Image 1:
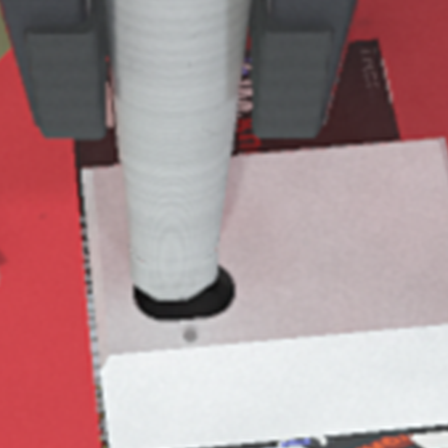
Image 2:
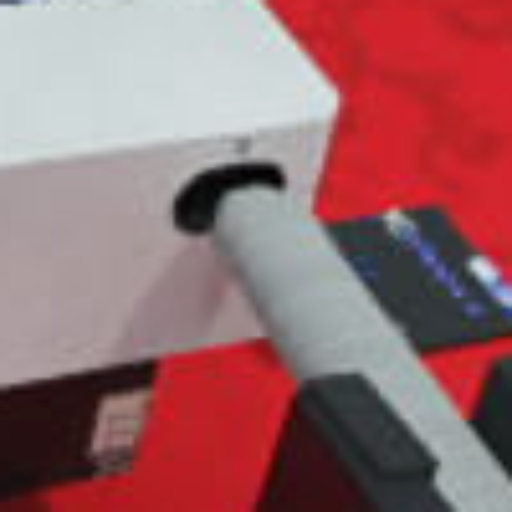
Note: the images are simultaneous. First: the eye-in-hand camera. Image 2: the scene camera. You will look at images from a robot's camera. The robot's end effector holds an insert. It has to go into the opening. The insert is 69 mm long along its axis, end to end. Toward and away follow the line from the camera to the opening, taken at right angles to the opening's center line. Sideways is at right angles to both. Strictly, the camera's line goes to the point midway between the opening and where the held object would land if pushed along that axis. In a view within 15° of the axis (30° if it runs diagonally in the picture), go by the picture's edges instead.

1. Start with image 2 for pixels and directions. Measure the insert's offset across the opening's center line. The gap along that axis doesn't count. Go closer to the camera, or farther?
Closer.

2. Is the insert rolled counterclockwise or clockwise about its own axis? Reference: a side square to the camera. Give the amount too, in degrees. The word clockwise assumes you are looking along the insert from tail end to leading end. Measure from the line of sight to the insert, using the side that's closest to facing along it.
36 degrees clockwise

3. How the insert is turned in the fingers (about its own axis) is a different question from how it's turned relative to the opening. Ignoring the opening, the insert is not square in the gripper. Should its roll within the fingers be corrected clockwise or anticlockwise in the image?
Clockwise

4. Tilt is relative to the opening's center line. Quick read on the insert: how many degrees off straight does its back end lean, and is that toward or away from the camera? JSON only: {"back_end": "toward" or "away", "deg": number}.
{"back_end": "away", "deg": 2}

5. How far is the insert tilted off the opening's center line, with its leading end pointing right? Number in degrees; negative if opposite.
3

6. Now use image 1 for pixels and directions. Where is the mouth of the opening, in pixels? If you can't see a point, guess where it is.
(184, 291)

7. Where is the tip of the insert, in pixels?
(173, 287)

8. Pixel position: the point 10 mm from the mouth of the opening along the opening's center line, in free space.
(184, 247)

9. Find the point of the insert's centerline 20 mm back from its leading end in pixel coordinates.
(174, 185)

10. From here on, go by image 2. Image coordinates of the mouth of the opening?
(228, 197)

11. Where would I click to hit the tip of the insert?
(244, 201)

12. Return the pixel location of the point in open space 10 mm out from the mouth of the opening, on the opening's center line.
(268, 251)

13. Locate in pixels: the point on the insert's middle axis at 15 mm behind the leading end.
(301, 288)

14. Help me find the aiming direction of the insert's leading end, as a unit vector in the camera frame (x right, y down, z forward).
[-0.43, -0.67, 0.61]

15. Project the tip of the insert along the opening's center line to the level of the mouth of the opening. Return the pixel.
(240, 196)

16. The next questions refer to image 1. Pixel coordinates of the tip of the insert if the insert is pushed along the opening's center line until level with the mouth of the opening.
(173, 292)
